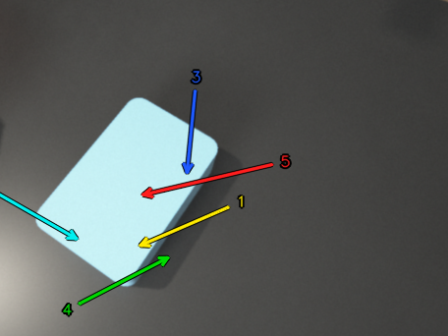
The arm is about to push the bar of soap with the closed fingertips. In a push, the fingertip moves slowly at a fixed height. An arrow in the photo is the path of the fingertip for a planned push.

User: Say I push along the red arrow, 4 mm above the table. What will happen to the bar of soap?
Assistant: It slides, and turns counterclockwise by about 5° (seen from above).
